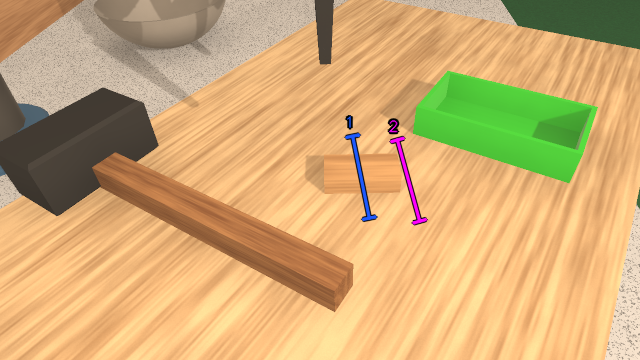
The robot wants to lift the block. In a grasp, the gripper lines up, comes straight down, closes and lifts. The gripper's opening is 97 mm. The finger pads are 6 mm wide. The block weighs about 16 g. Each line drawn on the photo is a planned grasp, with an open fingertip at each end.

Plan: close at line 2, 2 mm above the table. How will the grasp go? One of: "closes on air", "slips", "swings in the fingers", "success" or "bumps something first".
closes on air
